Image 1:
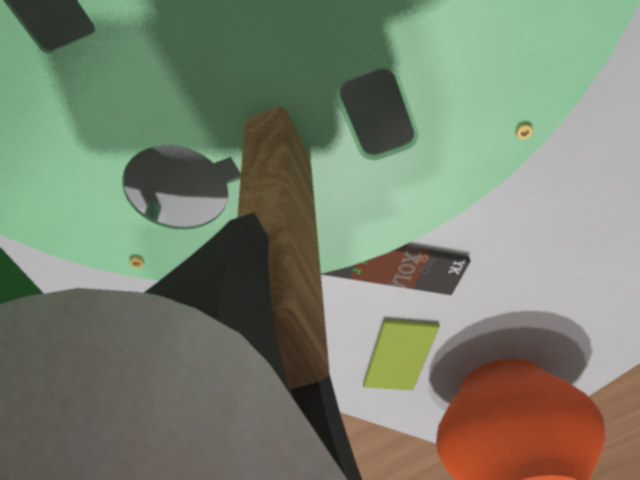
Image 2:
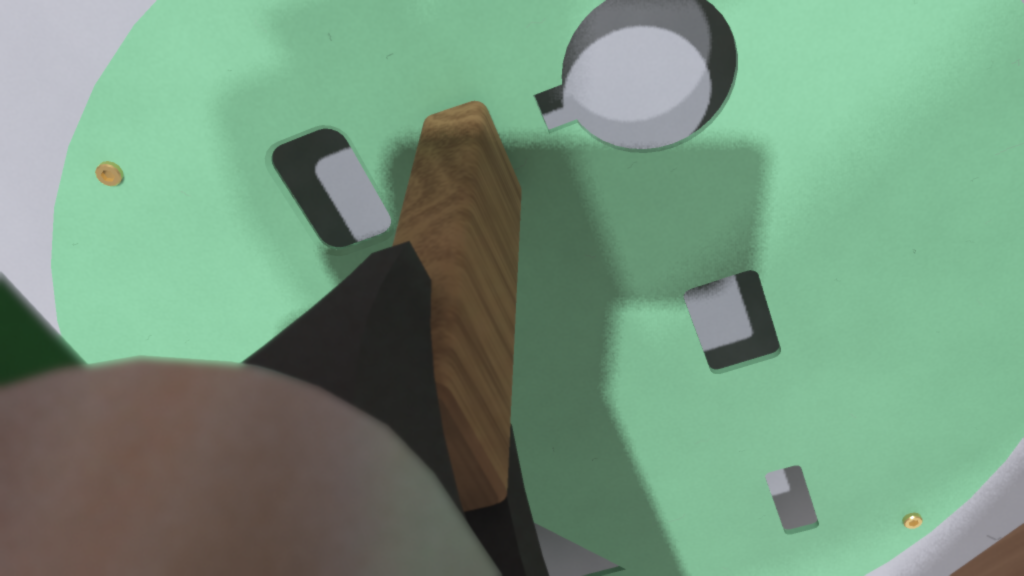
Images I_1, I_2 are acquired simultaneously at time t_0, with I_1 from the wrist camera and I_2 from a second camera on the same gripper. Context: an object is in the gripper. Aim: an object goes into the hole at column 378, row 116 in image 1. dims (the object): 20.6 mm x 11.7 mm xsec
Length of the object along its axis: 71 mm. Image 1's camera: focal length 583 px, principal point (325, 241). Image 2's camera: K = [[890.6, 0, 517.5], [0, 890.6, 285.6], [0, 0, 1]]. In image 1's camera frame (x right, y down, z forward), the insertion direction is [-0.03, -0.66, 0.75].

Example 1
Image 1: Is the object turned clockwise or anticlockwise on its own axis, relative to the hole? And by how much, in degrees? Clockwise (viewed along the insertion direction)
1 deg clockwise

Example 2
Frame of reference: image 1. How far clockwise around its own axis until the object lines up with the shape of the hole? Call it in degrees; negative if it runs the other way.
-1

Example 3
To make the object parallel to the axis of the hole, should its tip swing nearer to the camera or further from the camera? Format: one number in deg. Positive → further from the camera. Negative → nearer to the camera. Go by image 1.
-1

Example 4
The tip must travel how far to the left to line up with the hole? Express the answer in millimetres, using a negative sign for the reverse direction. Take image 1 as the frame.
-26.3

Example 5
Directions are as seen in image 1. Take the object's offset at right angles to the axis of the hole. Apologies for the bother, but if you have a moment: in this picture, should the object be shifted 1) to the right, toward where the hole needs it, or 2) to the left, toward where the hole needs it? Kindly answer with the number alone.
1

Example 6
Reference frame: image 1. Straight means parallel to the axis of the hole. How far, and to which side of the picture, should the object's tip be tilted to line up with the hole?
2° to the right

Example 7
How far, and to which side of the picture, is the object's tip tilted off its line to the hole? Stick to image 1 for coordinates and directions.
2° to the left

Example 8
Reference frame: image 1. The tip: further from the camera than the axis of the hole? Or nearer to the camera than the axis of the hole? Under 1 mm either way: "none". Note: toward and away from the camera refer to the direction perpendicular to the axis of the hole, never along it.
further

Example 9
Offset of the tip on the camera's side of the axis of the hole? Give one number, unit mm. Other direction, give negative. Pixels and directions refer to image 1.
-6.1
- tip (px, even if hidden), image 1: (278, 143)
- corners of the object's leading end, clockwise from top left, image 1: (246, 120), (282, 107), (309, 164), (276, 176)
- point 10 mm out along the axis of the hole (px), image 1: (382, 136)
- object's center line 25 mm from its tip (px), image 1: (279, 199)
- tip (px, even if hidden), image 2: (473, 156)
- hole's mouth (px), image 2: (331, 193)
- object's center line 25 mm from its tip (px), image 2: (462, 234)
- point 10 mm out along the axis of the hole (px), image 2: (322, 222)
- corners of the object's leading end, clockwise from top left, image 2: (426, 119), (479, 101), (518, 191), (468, 207)
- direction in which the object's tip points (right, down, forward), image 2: [0.03, -0.60, 0.80]
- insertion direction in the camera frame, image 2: [-0.01, -0.58, 0.81]
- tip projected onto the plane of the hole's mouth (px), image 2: (474, 155)
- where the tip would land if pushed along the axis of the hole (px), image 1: (279, 142)

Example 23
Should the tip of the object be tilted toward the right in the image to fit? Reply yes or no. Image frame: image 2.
no
